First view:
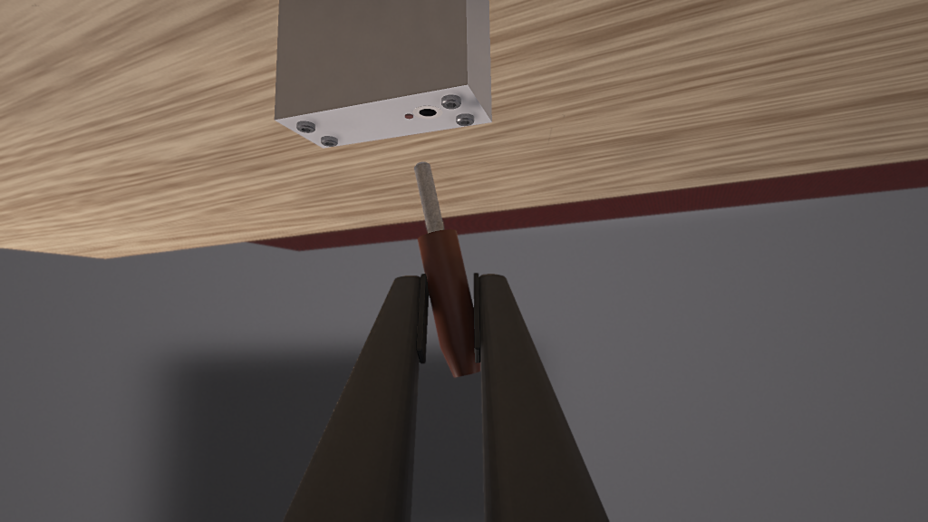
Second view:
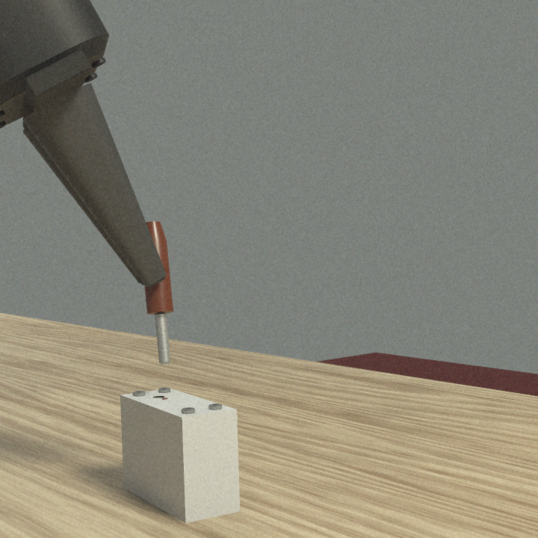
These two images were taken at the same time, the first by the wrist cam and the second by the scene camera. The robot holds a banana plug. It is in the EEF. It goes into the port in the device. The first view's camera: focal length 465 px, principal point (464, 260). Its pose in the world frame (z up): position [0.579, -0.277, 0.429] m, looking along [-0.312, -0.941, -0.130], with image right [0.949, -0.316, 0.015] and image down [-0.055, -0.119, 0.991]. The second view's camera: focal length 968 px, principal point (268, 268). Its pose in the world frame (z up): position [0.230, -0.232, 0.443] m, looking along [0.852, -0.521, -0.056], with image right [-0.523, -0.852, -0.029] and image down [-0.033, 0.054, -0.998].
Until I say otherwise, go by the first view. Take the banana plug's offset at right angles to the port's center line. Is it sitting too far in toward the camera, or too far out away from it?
Too far out away from it
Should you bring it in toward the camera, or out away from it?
In toward the camera
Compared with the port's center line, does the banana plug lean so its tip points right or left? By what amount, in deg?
Left, 11°
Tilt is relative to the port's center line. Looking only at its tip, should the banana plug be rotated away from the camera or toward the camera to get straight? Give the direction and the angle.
Toward the camera, 3°
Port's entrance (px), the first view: (427, 112)
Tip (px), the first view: (421, 164)
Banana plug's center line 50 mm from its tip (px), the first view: (466, 372)
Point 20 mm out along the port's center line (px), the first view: (428, 194)
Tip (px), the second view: (165, 363)
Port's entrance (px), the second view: (158, 397)
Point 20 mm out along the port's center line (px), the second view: (156, 340)
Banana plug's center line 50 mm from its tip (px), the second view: (151, 223)
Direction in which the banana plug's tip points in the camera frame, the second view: [0.11, 0.99, -0.13]
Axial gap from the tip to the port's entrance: 11.9 mm
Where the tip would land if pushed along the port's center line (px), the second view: (166, 397)
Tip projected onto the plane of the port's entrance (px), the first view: (421, 117)
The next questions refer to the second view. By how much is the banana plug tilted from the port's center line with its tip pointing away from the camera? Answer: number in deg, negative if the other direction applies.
-11
